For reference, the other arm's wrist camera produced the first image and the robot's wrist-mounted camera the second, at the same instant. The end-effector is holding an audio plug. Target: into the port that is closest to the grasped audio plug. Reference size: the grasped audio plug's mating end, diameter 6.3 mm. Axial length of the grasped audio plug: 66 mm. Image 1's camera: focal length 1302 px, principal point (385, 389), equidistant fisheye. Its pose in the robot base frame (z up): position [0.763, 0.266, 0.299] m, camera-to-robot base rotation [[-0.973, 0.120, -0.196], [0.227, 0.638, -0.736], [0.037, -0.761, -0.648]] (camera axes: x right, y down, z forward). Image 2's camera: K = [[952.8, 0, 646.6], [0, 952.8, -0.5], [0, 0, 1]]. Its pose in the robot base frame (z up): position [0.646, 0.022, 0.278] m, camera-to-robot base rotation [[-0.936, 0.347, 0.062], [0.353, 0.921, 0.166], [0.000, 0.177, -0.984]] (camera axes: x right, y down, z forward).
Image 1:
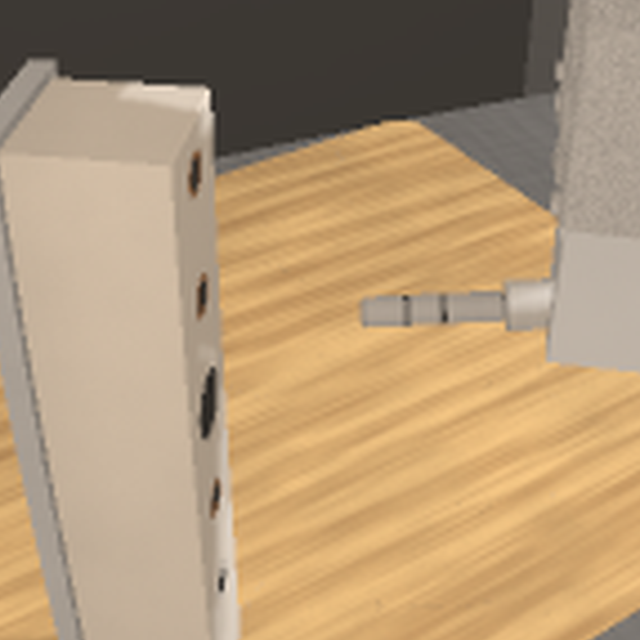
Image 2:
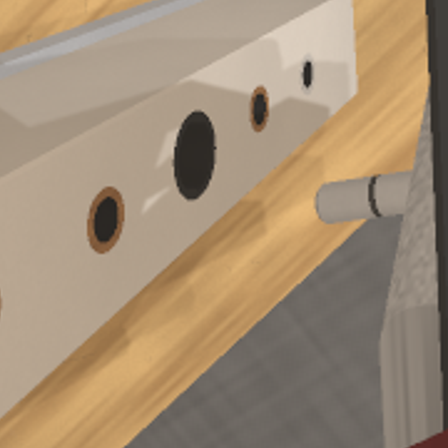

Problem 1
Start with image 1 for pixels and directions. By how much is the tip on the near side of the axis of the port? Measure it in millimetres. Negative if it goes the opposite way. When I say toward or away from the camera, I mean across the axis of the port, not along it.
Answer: -2.4
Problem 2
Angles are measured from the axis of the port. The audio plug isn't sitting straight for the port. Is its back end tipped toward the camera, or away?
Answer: Away
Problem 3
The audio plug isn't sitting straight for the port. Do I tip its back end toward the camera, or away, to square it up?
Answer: Toward
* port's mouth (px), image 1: (202, 296)
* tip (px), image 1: (360, 312)
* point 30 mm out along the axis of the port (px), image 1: (345, 311)
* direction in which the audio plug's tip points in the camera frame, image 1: [-1.00, 0.05, -0.01]
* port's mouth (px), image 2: (106, 219)
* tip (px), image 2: (321, 204)
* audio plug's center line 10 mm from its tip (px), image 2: (383, 195)
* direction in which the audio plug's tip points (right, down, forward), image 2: [-0.98, 0.16, 0.10]
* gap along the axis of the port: 32.8 mm
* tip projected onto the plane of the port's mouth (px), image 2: (109, 204)
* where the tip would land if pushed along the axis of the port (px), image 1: (204, 296)
